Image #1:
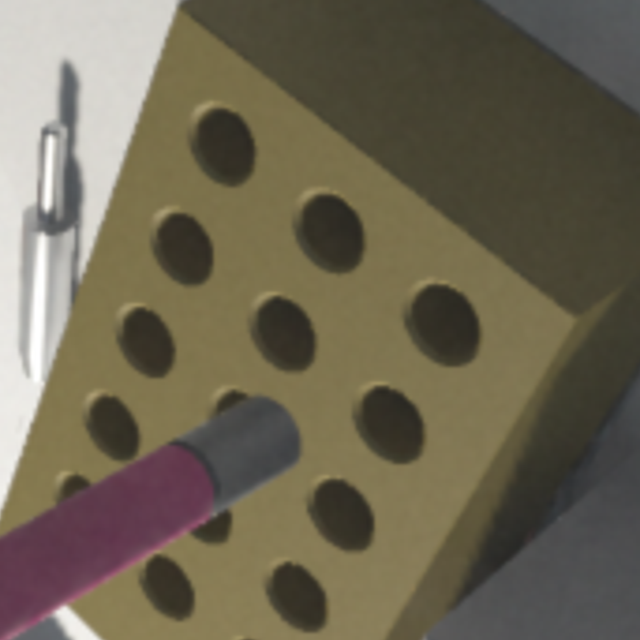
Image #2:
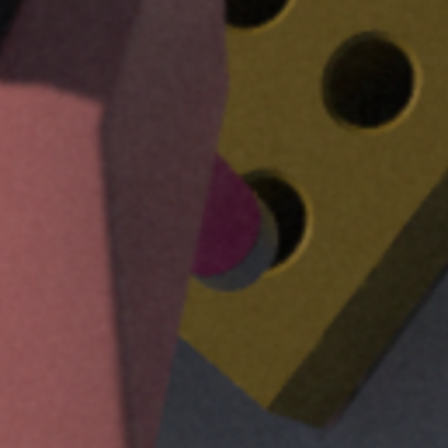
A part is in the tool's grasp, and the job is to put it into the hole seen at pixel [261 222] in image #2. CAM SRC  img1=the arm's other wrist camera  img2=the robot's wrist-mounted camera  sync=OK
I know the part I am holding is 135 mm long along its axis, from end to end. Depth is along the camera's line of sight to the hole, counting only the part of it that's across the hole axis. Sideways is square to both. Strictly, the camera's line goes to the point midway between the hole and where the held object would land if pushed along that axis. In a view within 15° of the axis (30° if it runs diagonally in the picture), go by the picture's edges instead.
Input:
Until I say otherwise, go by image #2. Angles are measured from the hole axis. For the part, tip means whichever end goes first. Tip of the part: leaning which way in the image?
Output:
Left

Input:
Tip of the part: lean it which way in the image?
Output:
Right

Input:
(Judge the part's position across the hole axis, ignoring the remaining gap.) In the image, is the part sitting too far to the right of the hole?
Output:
Yes

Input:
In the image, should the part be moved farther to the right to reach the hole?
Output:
No

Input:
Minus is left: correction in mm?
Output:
-4.0 mm

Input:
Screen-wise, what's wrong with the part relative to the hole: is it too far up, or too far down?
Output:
It's too far down on the screen.

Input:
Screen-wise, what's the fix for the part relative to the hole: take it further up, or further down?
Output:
Take it further up on the screen.
